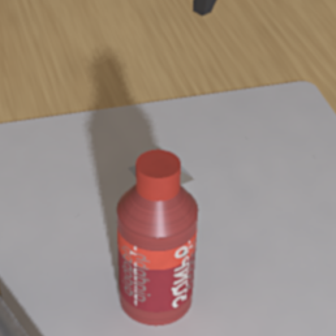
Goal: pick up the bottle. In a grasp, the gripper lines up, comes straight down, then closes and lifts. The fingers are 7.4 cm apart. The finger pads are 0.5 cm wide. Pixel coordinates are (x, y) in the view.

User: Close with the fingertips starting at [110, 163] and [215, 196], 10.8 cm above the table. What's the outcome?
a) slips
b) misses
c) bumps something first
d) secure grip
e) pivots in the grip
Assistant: d
